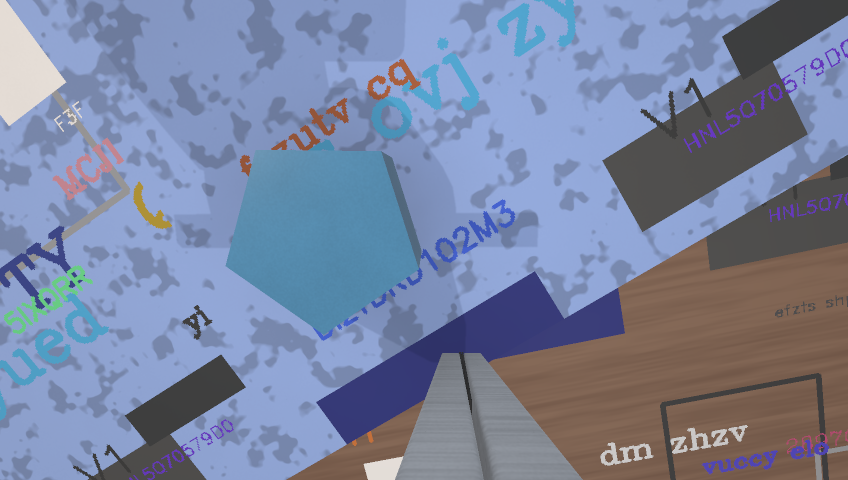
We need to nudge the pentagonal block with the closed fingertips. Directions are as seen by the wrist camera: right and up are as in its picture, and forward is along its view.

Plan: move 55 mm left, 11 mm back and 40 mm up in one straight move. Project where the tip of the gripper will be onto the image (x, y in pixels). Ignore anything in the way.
(297, 261)

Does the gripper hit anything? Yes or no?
Yes
